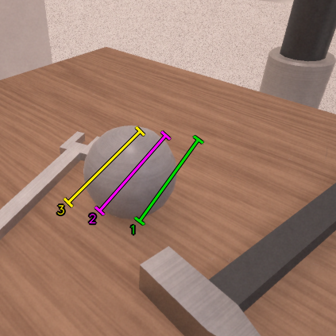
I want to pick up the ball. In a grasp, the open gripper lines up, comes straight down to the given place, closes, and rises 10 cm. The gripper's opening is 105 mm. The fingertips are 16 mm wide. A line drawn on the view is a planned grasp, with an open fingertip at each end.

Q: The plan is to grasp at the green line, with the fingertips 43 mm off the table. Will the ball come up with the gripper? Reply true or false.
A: false
